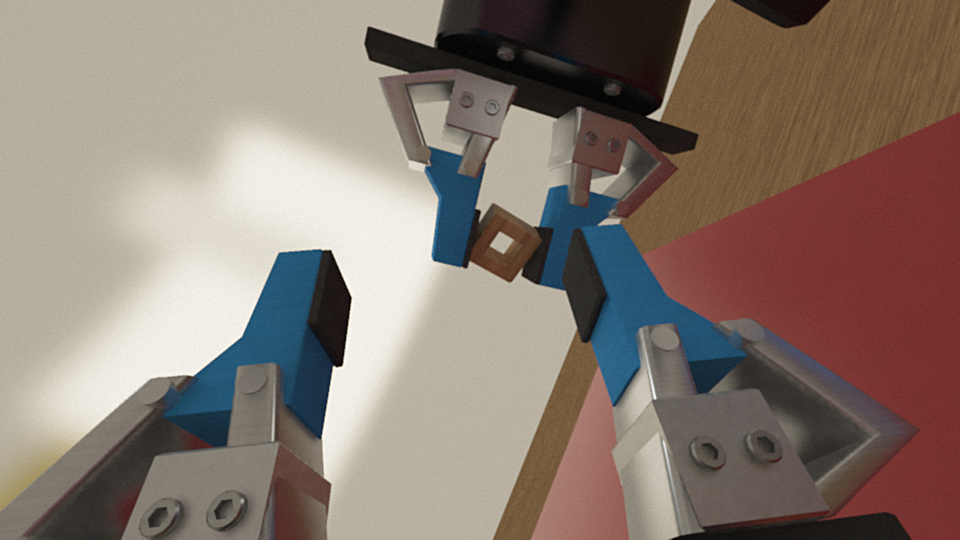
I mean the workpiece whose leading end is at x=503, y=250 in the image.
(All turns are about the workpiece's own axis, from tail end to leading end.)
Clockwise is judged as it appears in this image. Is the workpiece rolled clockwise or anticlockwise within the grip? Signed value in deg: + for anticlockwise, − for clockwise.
-17

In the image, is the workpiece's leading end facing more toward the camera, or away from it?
Toward

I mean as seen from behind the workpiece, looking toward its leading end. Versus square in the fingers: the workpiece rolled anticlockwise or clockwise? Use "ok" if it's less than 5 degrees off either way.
Anticlockwise
